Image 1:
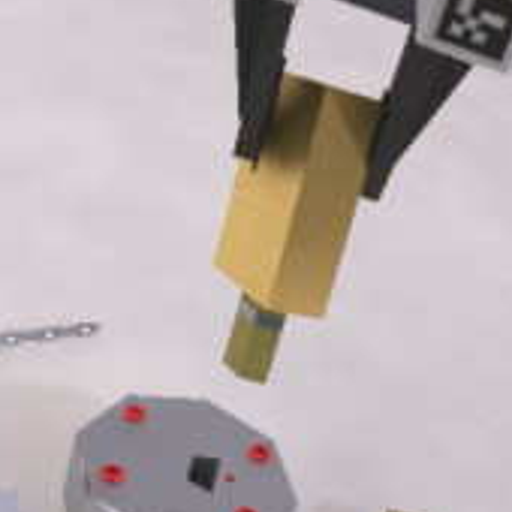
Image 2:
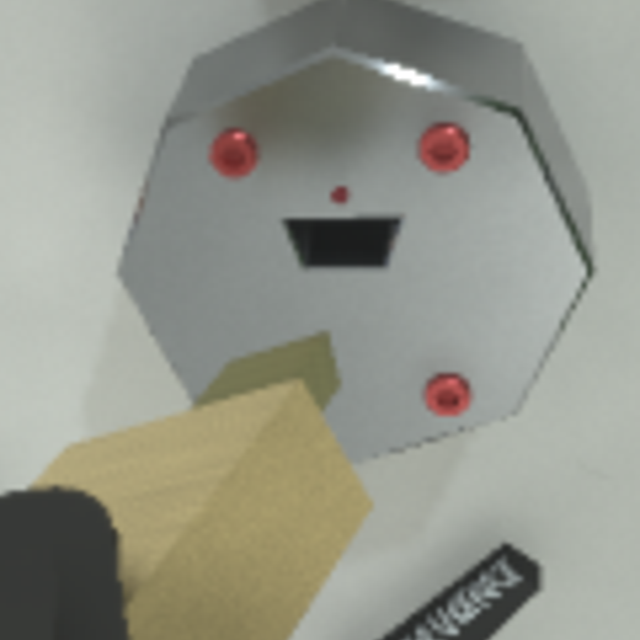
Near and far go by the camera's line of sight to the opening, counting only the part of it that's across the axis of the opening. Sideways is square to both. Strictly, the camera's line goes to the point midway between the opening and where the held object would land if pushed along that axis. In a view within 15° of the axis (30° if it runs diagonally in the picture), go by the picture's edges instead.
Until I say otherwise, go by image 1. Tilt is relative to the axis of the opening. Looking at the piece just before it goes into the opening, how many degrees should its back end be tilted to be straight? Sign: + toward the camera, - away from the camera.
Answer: +16°
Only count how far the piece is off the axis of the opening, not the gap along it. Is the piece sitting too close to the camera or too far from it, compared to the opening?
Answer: Too far
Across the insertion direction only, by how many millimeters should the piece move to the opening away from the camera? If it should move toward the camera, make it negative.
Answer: -2.2 mm
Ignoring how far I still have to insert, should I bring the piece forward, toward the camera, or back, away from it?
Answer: I should bring it forward.
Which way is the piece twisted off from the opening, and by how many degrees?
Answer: Counterclockwise, 27°
